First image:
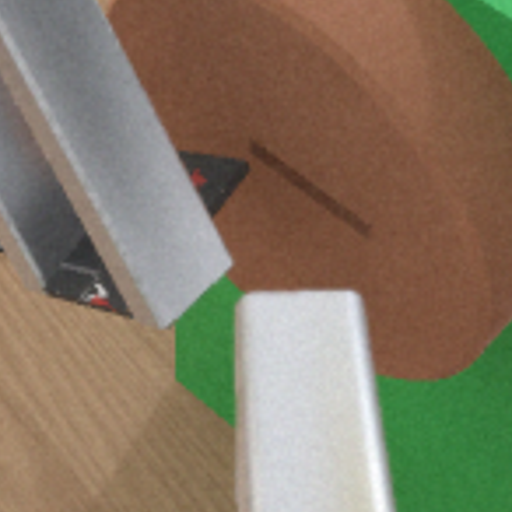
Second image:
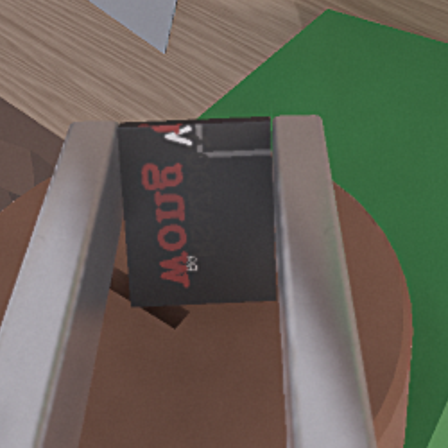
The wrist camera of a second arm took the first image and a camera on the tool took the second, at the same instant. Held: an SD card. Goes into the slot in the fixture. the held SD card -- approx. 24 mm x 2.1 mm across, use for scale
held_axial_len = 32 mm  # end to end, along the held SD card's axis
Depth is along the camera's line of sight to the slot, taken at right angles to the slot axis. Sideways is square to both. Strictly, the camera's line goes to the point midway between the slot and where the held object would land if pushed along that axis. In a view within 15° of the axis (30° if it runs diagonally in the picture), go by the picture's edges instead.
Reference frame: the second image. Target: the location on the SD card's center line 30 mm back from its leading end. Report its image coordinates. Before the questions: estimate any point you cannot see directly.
(195, 133)

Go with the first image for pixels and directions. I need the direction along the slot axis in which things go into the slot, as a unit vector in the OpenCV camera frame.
[0.67, -0.49, 0.56]

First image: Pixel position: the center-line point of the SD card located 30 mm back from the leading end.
(94, 294)

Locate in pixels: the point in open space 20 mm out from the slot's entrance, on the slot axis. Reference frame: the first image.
(228, 265)

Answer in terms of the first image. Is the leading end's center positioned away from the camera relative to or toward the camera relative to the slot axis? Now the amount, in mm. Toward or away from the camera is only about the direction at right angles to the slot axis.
Away, 8 mm

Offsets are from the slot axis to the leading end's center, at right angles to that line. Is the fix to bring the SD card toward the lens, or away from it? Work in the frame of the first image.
Toward the lens, 8 mm.

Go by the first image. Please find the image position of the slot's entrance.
(309, 188)

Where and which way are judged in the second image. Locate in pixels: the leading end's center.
(204, 300)

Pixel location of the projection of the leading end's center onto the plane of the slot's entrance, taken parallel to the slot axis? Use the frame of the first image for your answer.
(230, 133)

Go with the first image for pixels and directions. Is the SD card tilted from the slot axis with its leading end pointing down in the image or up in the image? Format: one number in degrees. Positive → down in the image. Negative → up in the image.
-8.7

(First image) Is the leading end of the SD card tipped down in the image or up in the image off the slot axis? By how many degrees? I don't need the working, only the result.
Up, 8.7 degrees

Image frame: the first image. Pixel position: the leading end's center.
(203, 156)

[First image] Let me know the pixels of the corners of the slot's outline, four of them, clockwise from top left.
(250, 137), (371, 226), (369, 241), (250, 152)

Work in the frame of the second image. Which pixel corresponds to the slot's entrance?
(126, 286)

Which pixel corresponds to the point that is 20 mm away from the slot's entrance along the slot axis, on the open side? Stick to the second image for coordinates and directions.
(117, 197)

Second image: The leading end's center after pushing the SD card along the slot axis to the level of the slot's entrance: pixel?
(206, 330)

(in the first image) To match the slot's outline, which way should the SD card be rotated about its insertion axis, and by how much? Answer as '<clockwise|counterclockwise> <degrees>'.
clockwise 35.2

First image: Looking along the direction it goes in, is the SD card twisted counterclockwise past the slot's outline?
Yes.

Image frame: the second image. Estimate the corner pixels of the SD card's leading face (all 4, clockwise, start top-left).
(132, 299), (276, 292), (277, 301), (130, 308)
